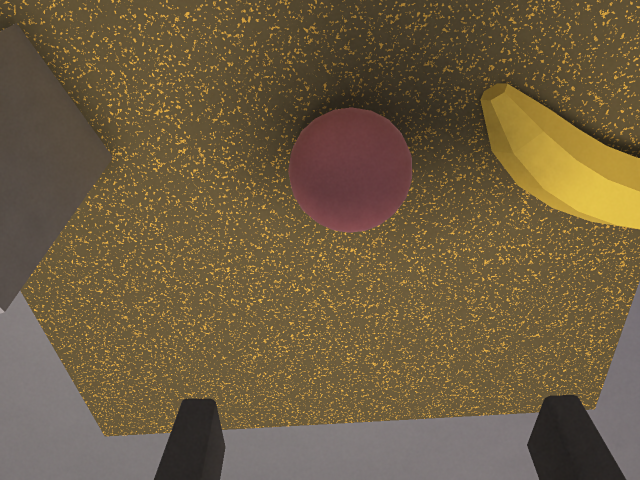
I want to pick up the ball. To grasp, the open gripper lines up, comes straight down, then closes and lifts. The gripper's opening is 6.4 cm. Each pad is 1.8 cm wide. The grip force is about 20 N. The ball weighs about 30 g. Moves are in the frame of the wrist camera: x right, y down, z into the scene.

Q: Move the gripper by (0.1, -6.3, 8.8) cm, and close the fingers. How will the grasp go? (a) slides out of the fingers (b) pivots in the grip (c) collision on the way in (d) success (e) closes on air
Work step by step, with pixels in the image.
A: Open fingertips: (268, 174) and (440, 171)
Their height above the table: 2.3 cm
Way in: clear.
The fingers overlap it by 2.3 cm from their tips.
Width at the pads: 4.5 cm
Once gripped, the pads press on it head-on.
Weight: about 30 g
Center of mass: (350, 170), 0.1 cm horizontally from the middle of where it's gripped
The pads can hold that.
Answer: d
